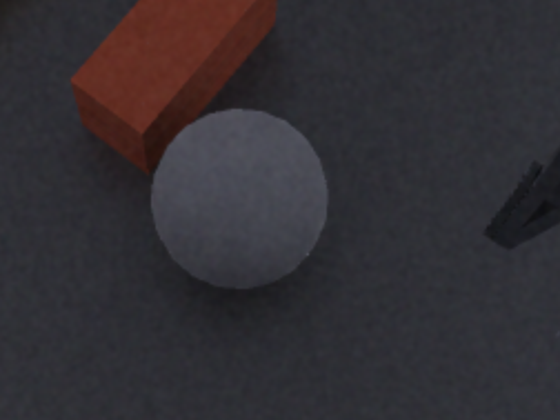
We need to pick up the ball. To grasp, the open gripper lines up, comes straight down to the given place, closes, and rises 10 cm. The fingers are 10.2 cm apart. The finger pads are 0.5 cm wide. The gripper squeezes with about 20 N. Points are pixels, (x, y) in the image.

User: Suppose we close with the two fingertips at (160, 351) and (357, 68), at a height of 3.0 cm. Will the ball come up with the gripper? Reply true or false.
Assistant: true
